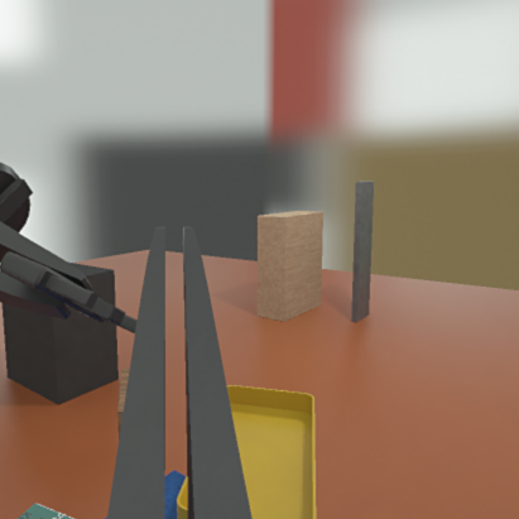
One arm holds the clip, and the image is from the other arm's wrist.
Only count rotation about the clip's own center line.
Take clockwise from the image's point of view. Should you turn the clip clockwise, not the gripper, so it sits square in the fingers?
Yes
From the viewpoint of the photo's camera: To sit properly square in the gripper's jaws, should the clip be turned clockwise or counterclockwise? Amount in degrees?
17 deg clockwise
